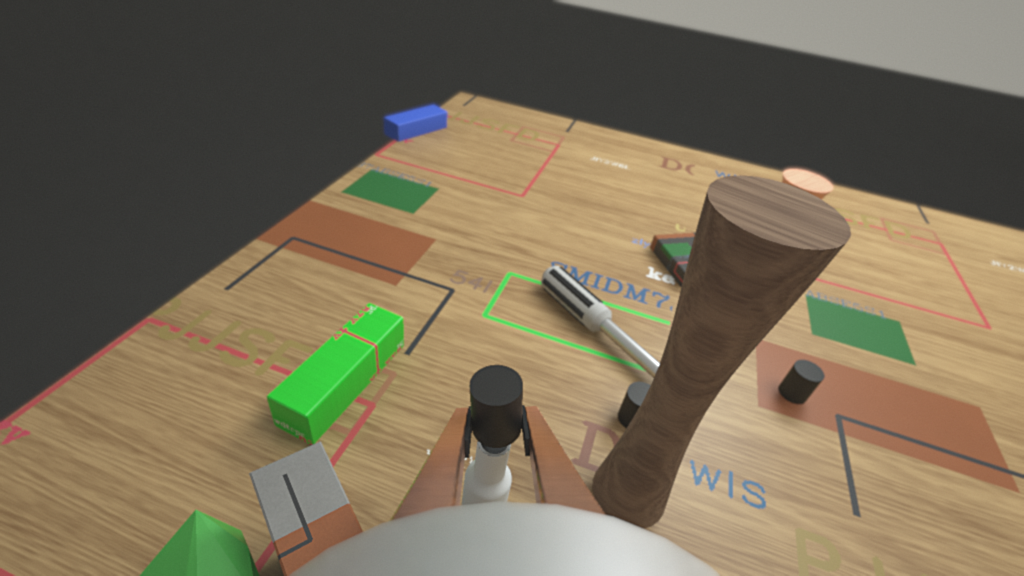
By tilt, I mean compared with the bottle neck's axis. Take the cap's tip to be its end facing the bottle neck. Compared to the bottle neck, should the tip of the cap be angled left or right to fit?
Left.
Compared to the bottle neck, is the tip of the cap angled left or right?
Right.
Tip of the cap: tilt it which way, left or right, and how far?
7° to the left
